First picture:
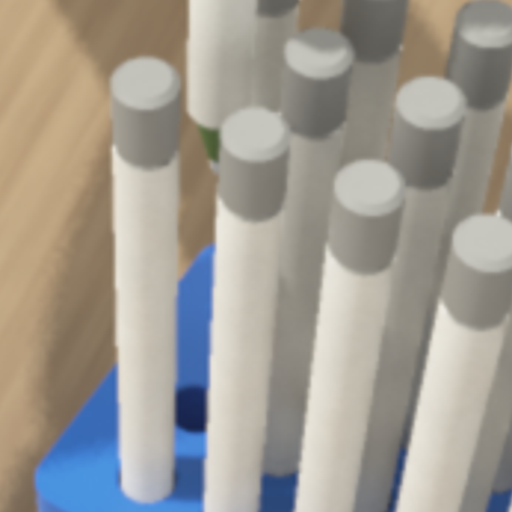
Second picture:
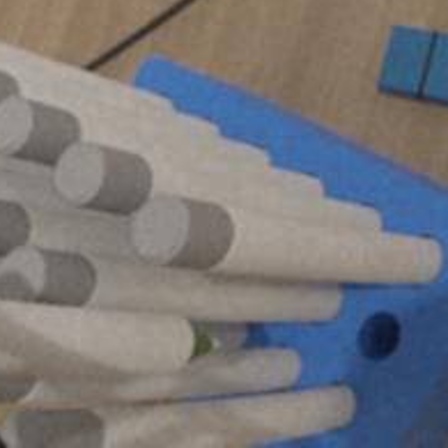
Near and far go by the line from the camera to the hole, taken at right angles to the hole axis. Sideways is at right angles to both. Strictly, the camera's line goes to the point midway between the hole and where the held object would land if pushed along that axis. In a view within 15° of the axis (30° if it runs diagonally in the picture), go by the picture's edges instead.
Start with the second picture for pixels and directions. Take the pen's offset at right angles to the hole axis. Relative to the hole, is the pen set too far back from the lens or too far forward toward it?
Too far back from the lens, 2 mm.
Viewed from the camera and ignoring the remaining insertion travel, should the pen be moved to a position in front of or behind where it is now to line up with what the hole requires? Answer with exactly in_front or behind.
in_front
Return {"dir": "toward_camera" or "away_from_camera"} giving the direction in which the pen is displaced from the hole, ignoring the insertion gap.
{"dir": "away_from_camera"}
